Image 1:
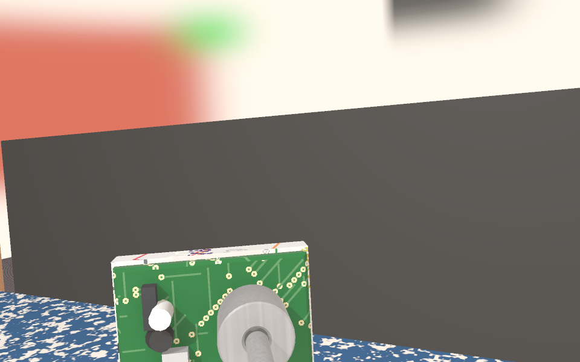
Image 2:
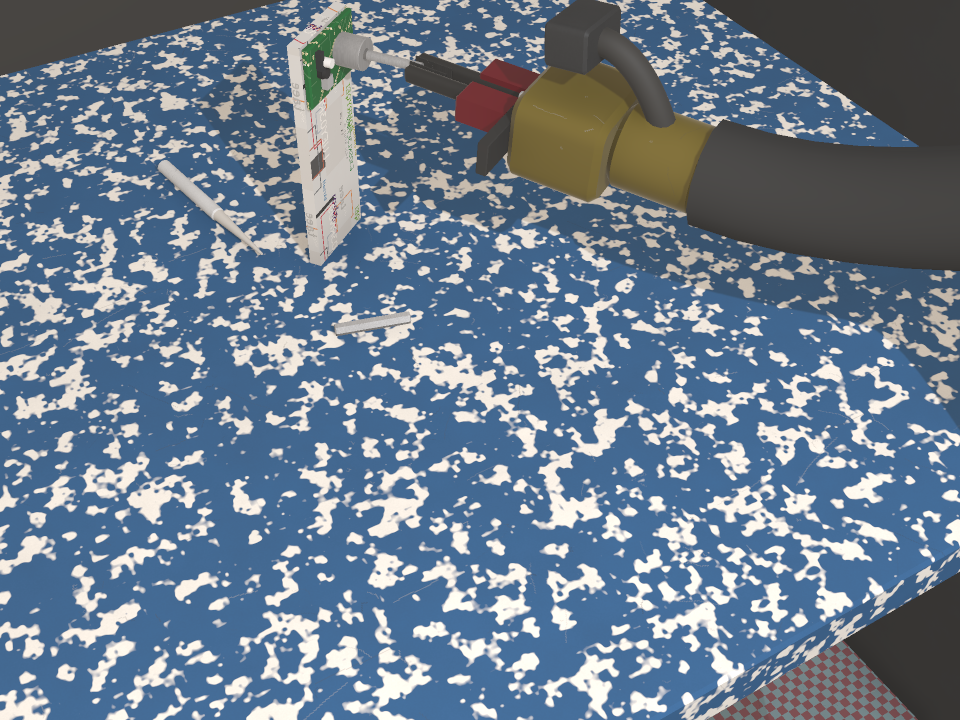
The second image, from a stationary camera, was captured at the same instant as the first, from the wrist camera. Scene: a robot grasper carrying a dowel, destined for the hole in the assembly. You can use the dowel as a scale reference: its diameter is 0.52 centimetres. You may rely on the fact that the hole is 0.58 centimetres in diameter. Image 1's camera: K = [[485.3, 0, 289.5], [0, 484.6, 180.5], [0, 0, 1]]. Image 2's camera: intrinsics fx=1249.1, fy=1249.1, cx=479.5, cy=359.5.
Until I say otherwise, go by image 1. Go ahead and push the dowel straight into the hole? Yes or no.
Yes. It's lined up and straight, so guide it straight in.
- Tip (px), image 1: (257, 342)
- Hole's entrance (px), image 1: (256, 340)
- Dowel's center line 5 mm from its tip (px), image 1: (259, 351)
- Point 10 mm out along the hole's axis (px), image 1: (260, 359)
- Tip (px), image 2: (368, 54)
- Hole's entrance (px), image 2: (365, 54)
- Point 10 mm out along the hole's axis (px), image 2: (382, 58)
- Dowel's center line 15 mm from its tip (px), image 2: (393, 60)
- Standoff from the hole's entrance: 1.3 mm
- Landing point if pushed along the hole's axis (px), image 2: (365, 54)
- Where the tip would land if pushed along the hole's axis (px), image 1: (256, 340)

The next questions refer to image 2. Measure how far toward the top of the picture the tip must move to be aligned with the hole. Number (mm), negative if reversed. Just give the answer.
-0.1

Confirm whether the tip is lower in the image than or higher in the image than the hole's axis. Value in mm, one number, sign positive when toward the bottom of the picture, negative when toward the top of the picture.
-0.1

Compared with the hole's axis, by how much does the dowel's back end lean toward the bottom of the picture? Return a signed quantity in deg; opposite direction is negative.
0
